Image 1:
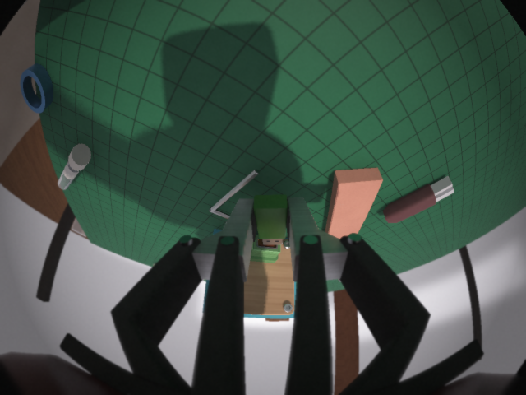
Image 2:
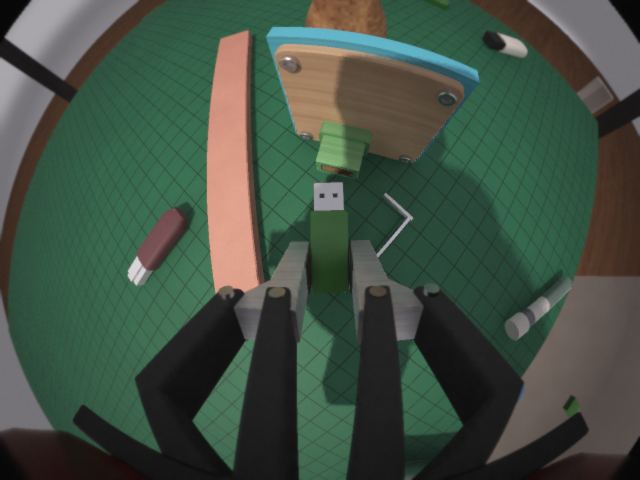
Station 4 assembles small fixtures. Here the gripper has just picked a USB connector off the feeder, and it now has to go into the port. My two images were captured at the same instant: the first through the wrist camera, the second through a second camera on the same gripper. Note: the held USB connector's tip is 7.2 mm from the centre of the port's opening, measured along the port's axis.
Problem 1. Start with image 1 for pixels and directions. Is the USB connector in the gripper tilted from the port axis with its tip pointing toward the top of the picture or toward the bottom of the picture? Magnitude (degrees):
1 deg down

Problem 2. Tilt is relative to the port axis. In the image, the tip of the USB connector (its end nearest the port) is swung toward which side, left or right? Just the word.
right

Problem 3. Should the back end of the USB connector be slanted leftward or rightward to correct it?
It should be slanted rightward.
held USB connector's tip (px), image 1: (272, 241)
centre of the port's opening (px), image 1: (267, 243)
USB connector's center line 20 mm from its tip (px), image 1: (272, 227)
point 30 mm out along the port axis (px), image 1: (279, 222)
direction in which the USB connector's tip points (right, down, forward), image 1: [0.07, 0.59, 0.80]
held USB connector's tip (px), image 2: (328, 183)
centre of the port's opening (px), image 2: (337, 170)
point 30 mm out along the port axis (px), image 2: (319, 238)
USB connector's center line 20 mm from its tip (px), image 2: (329, 231)
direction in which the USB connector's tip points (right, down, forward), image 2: [-0.02, -1.00, 0.08]
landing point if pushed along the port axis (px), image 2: (332, 168)
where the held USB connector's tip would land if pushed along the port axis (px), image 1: (270, 245)
